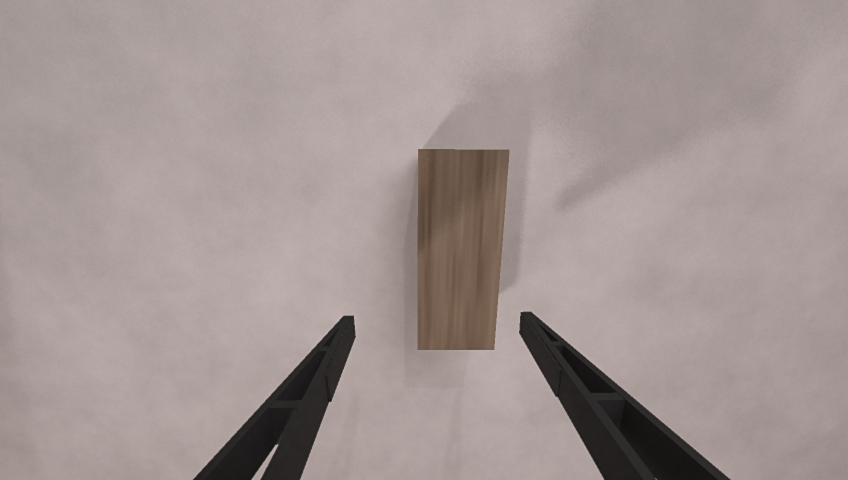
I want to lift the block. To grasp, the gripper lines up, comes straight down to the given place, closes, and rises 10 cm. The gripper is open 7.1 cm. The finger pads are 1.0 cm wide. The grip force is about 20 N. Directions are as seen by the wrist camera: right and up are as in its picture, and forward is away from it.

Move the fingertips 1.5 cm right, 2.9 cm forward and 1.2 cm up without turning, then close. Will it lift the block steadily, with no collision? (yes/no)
no
